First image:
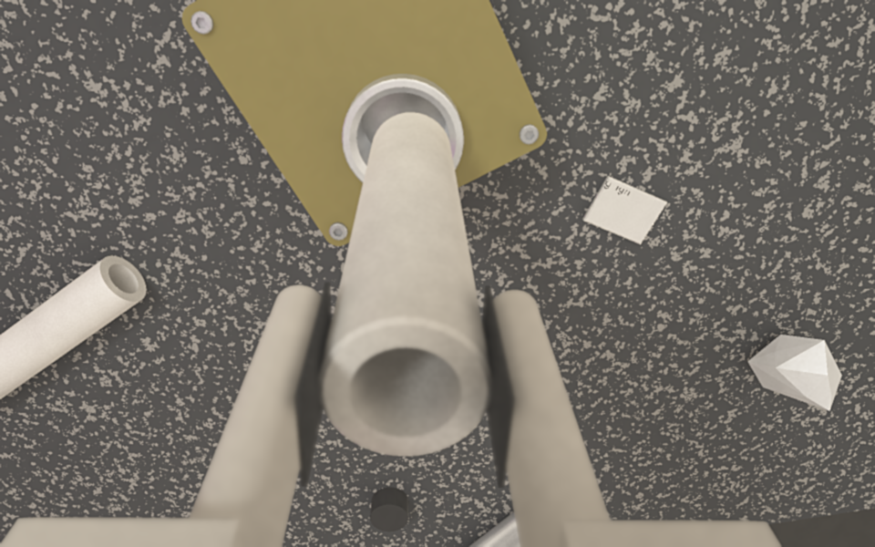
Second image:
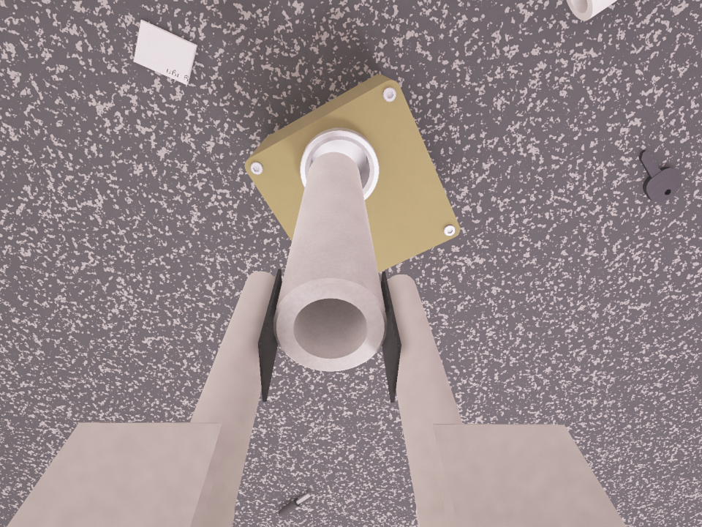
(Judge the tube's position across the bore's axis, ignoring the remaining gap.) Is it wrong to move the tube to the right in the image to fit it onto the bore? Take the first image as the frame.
Yes
